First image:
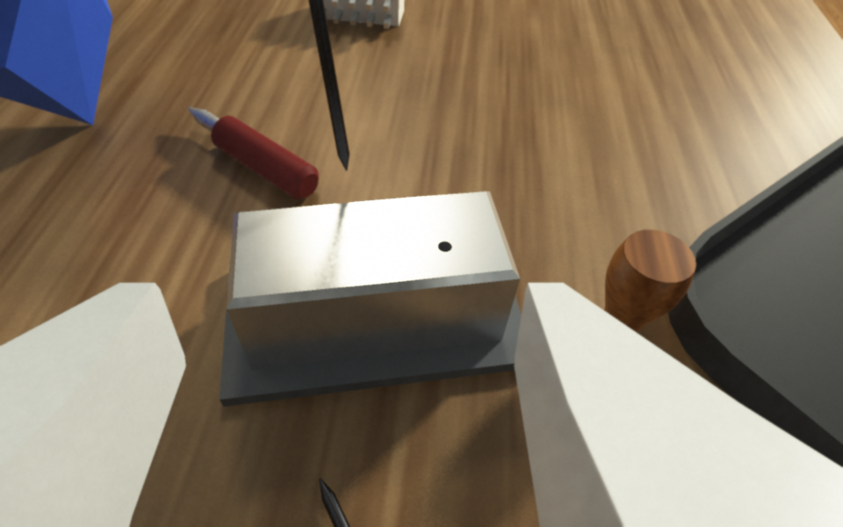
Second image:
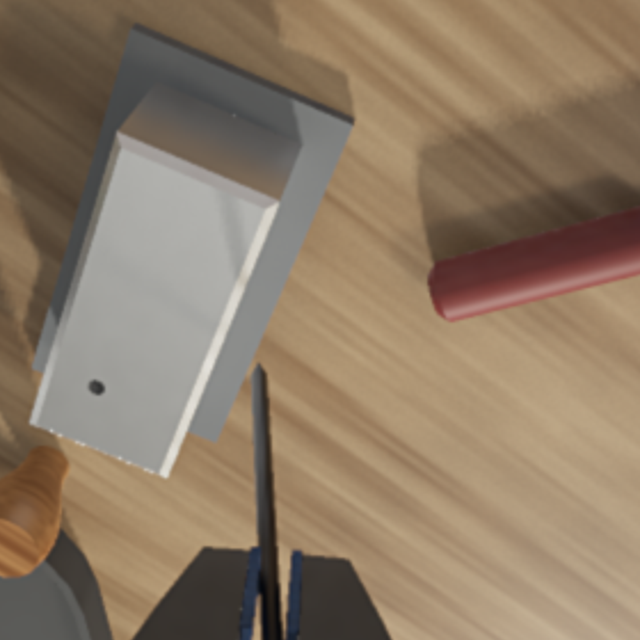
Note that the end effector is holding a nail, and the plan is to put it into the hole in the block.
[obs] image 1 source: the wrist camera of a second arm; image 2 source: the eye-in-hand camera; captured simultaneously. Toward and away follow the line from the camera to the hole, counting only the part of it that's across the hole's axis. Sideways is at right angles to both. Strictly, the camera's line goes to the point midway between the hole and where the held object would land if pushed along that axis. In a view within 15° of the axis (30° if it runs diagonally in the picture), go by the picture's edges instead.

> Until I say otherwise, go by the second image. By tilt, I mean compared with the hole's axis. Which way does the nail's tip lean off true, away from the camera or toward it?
Away

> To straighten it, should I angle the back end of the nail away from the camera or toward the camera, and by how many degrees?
Away from the camera, 5 degrees
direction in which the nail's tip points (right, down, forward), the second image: [-0.05, -0.56, 0.82]
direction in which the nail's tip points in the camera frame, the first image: [0.08, 0.75, 0.65]

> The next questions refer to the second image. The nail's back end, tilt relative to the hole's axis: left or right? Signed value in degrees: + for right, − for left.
11

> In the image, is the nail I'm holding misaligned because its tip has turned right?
No
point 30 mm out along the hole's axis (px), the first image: [456, 147]
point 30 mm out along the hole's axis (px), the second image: [46, 478]
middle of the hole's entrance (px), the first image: [444, 246]
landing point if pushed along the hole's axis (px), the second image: [261, 355]
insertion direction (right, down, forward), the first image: [-0.03, 0.63, 0.77]
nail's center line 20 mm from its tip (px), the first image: [333, 98]
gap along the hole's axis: 2.9 mm
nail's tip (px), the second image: [258, 363]
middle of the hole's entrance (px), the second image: [96, 387]
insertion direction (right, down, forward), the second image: [0.15, -0.56, 0.81]

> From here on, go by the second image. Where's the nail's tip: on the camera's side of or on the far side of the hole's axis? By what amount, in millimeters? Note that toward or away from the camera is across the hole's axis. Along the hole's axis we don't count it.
22.7 mm to the camera's side
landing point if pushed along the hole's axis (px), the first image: [347, 178]

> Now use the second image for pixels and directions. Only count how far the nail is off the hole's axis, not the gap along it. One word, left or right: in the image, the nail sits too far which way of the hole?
right

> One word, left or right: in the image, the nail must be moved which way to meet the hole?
left
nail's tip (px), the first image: [346, 170]
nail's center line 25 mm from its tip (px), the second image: [262, 440]

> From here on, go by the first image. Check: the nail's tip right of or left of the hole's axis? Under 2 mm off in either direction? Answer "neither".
left

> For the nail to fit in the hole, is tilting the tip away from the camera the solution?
Yes

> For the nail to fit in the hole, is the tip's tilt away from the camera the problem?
No
